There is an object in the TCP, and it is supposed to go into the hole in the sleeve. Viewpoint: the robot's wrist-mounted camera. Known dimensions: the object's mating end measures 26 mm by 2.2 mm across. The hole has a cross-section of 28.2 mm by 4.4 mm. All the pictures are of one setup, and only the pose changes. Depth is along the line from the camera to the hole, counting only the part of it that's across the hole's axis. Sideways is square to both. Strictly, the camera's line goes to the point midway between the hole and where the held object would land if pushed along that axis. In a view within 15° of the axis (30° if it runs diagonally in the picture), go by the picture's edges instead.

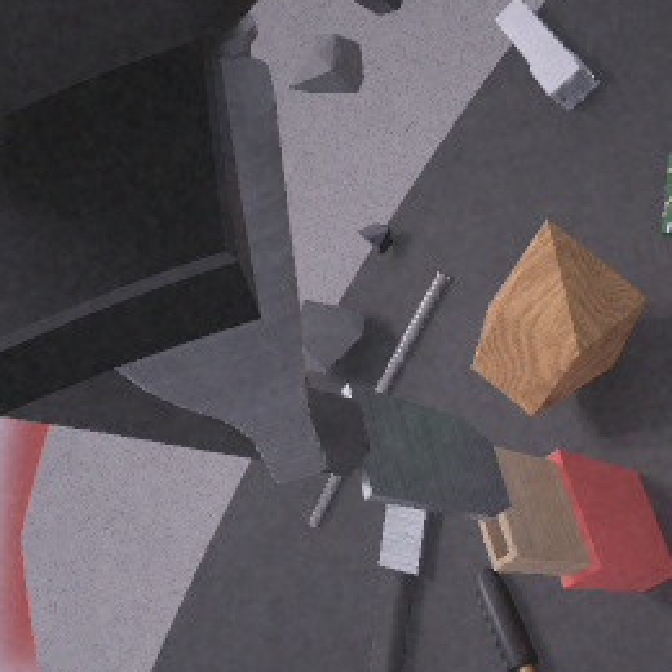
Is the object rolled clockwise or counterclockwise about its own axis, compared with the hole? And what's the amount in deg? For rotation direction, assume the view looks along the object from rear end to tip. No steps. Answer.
0°
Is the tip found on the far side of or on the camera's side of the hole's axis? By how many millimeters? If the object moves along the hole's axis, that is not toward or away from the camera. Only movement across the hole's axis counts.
9.1 mm to the camera's side
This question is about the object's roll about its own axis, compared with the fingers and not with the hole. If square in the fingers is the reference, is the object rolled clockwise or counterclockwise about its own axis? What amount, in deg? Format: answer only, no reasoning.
0°
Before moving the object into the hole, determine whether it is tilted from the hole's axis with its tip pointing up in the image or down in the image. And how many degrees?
2° down
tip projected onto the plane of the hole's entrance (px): (519, 479)
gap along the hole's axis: 7.0 mm

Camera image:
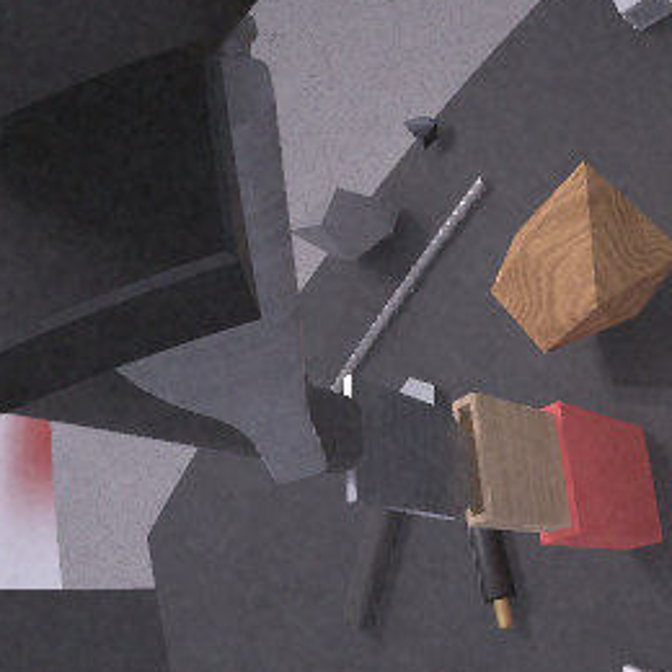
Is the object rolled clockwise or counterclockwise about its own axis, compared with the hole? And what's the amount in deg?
3° clockwise
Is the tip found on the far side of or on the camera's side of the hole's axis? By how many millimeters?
0.9 mm to the camera's side
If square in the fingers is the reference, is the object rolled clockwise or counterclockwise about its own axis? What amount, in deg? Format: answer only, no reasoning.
17° clockwise
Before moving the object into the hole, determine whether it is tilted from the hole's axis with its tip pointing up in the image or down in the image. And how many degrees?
4° down
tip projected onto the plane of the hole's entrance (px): (471, 470)
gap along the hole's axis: 0.7 mm

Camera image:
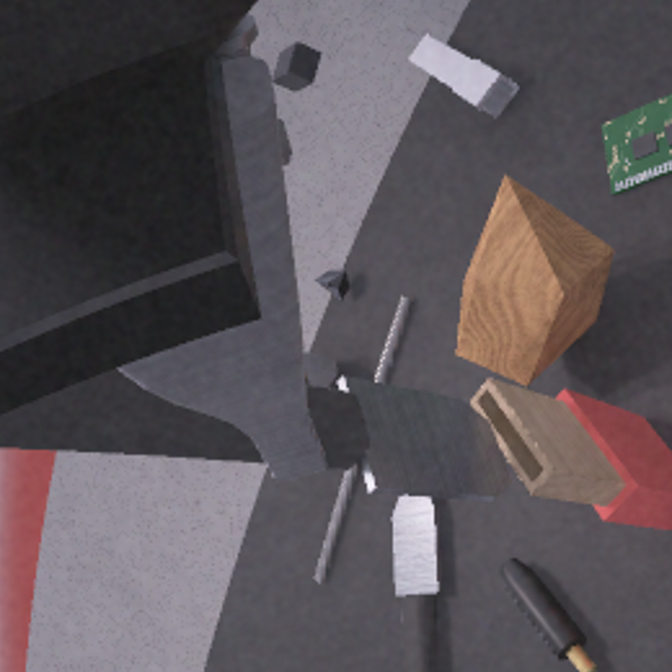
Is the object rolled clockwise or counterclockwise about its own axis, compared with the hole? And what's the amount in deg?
14° clockwise
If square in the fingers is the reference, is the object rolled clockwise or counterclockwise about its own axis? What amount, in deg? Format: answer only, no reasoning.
0°
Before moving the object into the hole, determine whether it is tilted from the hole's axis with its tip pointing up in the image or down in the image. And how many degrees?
2° up
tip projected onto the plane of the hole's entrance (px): (505, 454)
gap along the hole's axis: 2.2 mm

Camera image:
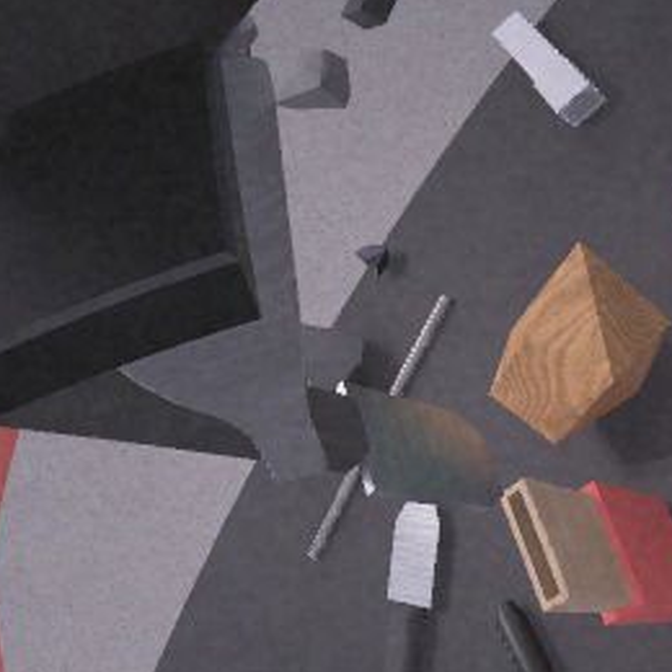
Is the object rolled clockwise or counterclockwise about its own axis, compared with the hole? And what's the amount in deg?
0°
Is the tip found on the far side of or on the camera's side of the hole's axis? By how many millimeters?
9.1 mm to the far side
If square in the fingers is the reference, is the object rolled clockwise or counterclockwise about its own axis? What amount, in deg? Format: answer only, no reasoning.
2° counterclockwise
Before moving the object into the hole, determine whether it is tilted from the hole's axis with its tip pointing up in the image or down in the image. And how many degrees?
0°
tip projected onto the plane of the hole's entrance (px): (515, 471)
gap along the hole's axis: 9.0 mm

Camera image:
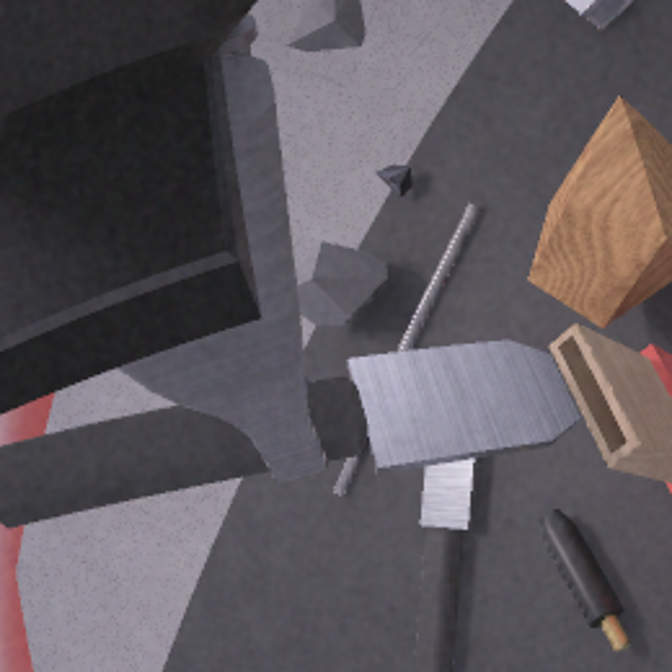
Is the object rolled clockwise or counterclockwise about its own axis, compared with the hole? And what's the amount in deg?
1° counterclockwise
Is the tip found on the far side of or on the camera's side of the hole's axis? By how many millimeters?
3.1 mm to the far side
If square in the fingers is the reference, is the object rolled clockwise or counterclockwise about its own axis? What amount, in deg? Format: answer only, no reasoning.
4° counterclockwise
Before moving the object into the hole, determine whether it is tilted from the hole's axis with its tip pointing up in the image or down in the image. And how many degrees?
23° up
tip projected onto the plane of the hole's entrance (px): (578, 392)
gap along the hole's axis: 5.0 mm

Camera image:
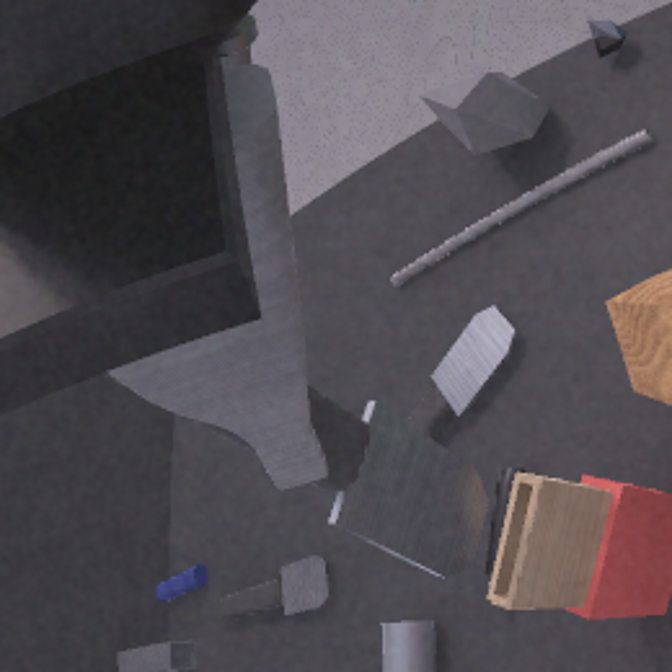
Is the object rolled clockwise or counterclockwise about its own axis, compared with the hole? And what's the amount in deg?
13° counterclockwise
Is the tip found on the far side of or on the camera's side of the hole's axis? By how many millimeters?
3.2 mm to the far side
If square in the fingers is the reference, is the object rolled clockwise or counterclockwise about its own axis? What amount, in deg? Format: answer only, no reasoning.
30° clockwise
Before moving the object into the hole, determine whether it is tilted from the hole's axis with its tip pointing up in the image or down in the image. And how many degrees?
18° down
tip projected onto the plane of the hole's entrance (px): (503, 536)
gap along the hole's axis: 8.8 mm

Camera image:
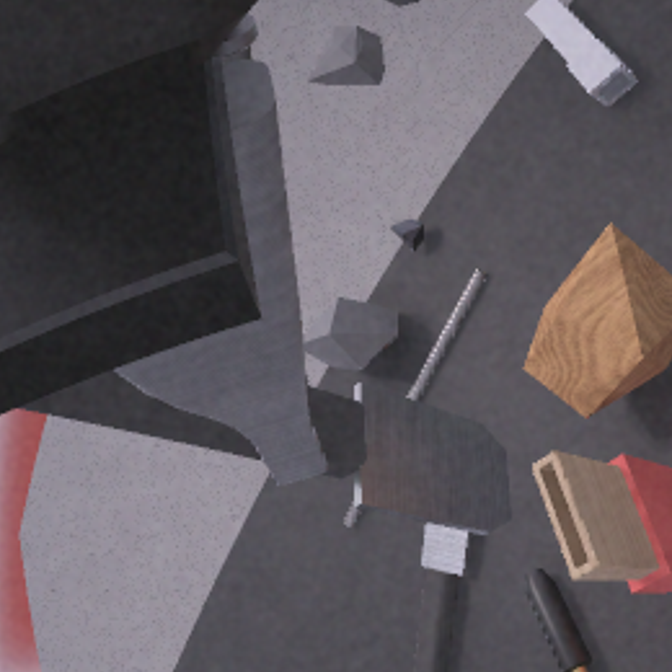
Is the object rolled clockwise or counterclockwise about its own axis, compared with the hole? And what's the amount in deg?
12° clockwise
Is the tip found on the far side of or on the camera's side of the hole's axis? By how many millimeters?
2.1 mm to the far side
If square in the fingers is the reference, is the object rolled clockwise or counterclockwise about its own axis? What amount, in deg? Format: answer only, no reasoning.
12° clockwise
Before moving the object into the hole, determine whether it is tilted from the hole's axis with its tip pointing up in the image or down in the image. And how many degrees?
6° down
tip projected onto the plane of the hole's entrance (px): (559, 493)
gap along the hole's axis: 19.6 mm

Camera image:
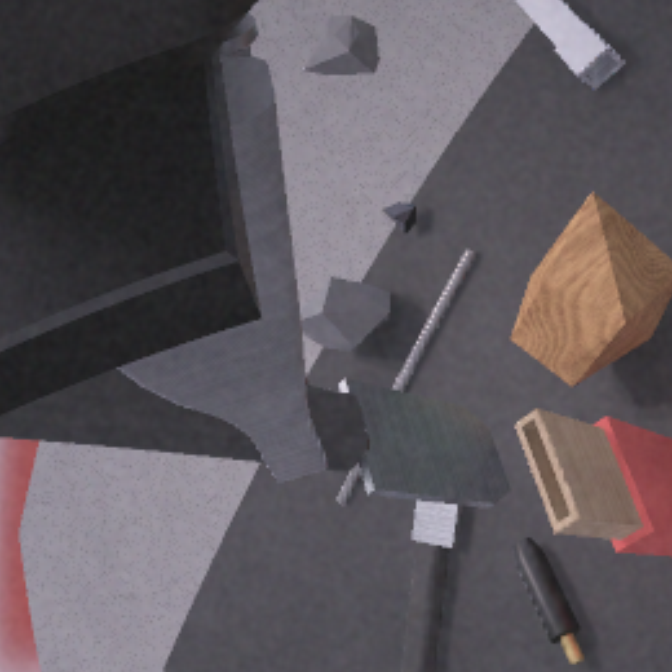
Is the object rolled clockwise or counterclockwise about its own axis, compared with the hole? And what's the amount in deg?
0°
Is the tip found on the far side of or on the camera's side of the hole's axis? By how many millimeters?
0.0 mm
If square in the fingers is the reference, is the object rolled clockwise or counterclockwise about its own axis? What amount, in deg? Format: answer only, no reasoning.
0°
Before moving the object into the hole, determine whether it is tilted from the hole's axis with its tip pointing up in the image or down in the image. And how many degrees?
0°
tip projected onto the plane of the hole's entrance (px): (545, 469)
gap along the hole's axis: 17.7 mm
